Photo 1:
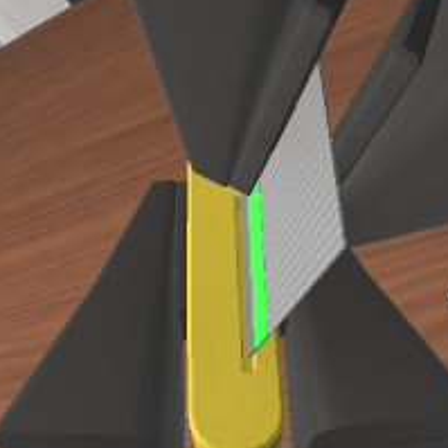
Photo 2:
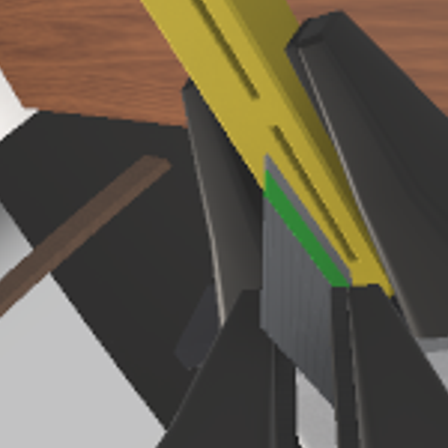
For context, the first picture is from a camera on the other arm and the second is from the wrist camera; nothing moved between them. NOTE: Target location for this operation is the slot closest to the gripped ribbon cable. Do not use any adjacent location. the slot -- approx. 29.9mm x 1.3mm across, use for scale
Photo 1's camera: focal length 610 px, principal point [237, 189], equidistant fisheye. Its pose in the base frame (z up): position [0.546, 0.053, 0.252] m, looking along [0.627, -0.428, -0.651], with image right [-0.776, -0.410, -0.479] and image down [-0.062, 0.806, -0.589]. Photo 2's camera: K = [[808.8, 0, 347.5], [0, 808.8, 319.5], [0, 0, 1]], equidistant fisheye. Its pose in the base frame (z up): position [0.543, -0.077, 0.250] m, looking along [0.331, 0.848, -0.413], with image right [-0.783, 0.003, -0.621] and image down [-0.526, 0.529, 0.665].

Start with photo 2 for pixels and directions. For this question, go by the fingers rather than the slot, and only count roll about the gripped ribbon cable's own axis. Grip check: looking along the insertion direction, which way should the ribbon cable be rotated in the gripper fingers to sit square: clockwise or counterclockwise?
Clockwise
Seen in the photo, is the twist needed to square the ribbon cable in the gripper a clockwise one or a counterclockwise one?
It's a clockwise twist.
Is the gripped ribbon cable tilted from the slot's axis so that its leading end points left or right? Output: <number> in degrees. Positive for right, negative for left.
-14
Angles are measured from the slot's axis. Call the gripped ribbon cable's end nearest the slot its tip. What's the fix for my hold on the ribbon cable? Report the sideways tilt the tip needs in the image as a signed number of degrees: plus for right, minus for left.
14°
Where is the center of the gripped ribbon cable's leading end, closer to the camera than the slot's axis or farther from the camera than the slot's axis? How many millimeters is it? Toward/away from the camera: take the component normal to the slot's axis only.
Closer, 0.1 mm
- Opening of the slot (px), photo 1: [243, 276]
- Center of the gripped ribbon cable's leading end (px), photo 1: [245, 258]
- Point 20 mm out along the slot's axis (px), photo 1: [243, 194]
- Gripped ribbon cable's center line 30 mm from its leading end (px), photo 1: [313, 133]
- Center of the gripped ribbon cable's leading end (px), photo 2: [310, 217]
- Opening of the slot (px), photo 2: [316, 198]
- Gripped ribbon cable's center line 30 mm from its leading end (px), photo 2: [316, 366]
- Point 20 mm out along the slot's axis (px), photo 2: [286, 284]
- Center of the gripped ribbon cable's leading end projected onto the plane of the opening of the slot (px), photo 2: [317, 198]
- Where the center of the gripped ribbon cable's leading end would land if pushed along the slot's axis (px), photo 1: [245, 275]
